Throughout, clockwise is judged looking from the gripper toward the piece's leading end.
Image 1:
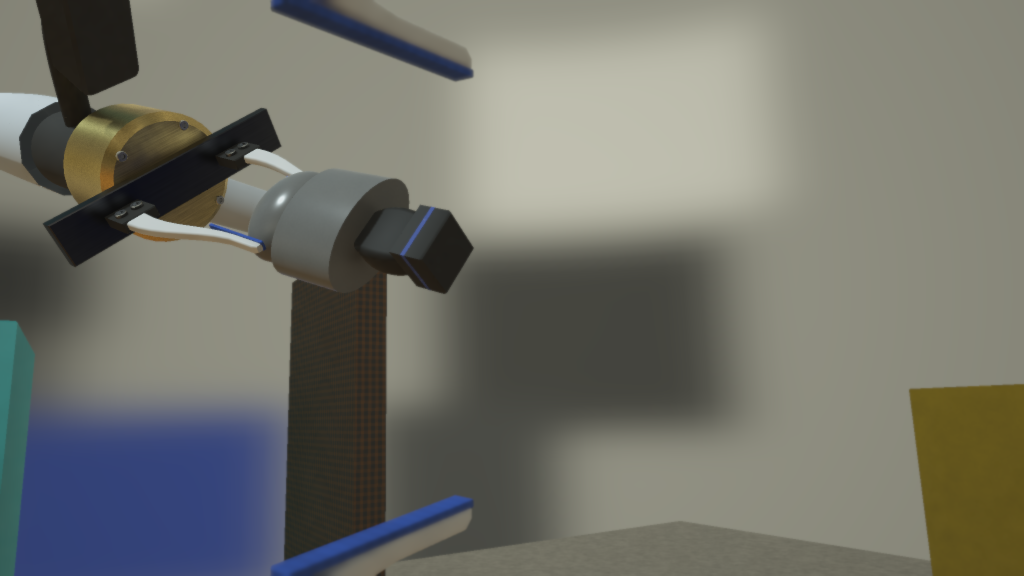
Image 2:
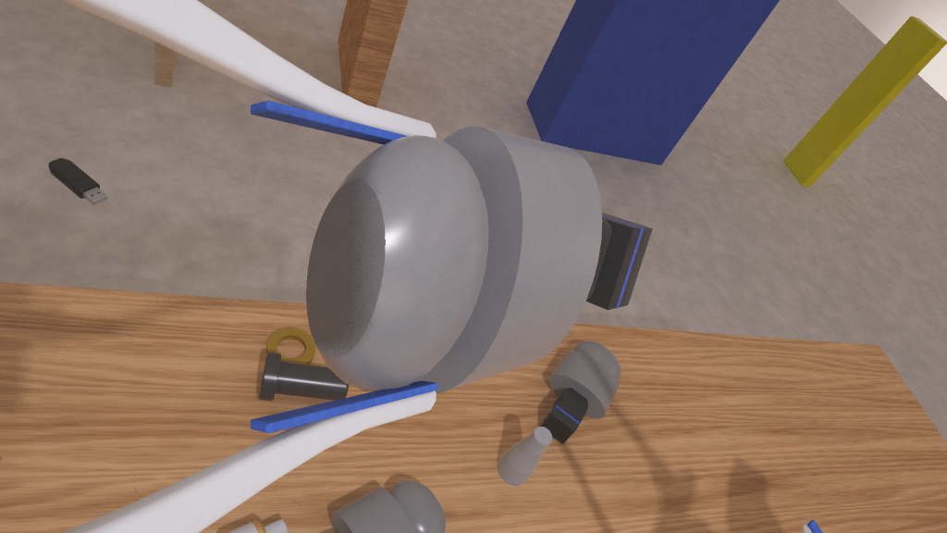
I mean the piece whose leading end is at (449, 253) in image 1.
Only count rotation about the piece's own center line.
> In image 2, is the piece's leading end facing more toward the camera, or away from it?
away
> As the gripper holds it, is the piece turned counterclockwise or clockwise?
clockwise
